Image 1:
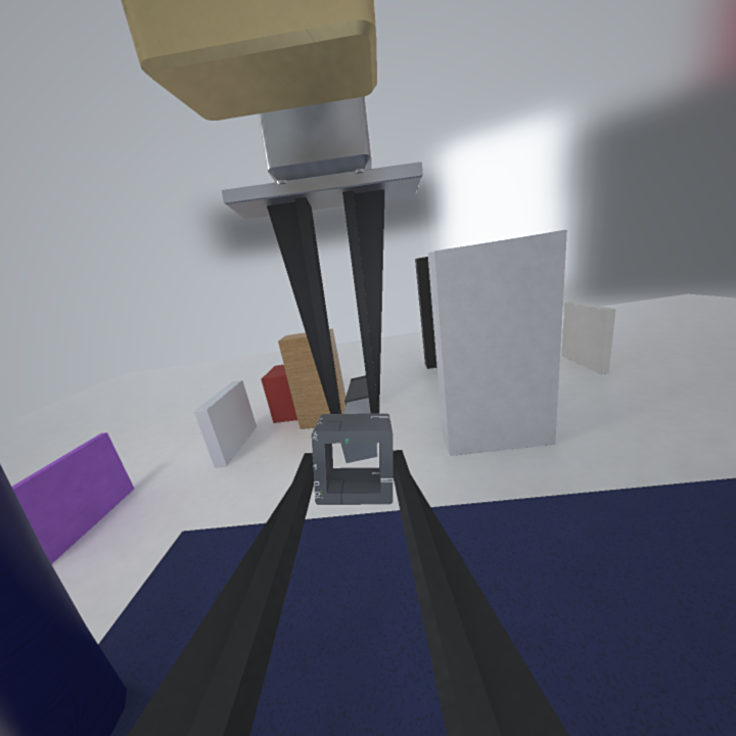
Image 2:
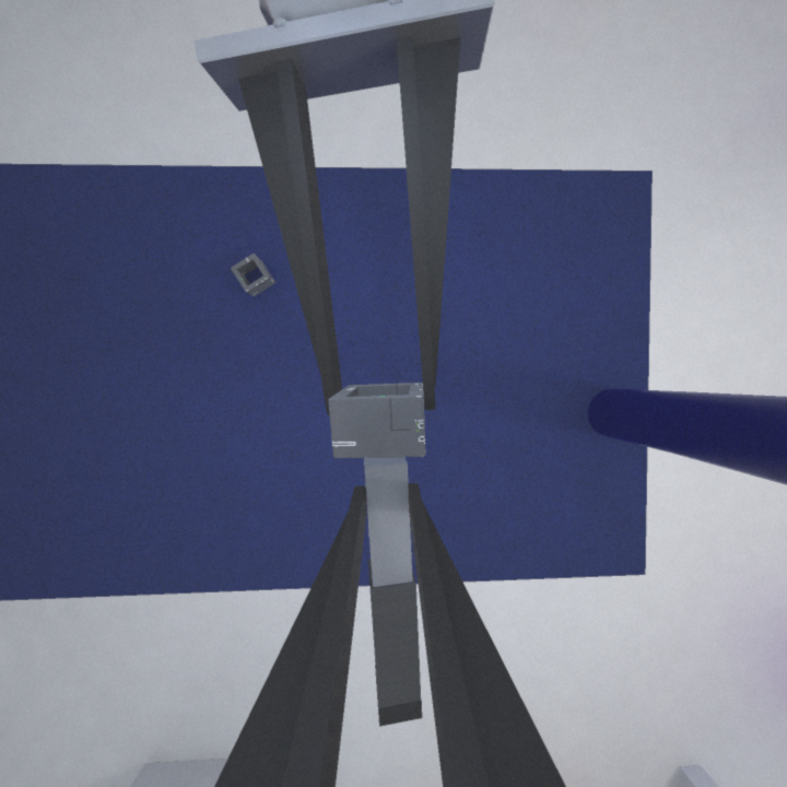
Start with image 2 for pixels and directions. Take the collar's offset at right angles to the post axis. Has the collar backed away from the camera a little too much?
No

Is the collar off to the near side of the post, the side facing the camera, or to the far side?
near

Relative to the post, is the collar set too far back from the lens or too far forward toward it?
Too far forward toward the lens, 3 mm.

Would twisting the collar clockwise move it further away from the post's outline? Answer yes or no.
Yes
